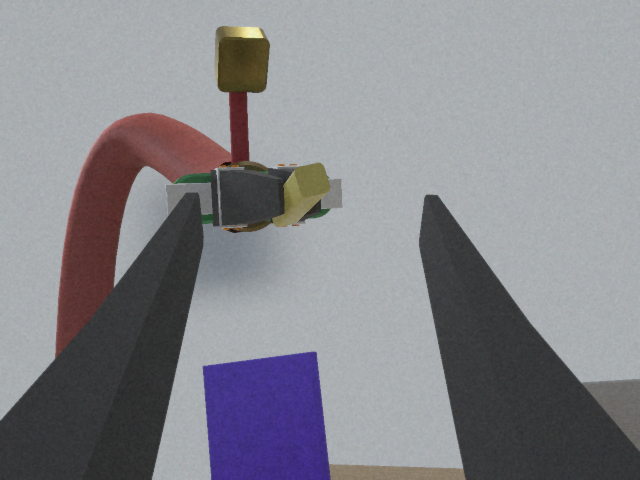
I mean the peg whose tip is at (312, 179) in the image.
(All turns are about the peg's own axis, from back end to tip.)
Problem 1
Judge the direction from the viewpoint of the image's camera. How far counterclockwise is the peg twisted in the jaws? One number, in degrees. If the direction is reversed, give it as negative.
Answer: 10.9
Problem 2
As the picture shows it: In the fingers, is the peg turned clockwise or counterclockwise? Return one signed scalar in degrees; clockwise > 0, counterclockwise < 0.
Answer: -10.9
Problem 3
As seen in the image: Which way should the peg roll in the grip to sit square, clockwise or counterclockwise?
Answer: clockwise
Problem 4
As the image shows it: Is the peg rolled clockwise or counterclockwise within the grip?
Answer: counterclockwise
